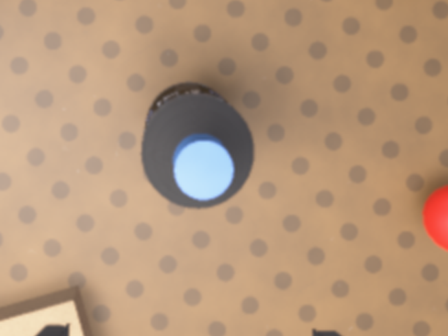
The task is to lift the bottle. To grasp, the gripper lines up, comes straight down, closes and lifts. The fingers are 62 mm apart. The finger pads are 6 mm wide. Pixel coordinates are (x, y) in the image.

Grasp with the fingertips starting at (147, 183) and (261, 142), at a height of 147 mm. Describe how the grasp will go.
It's held firmly, and lifts cleanly.
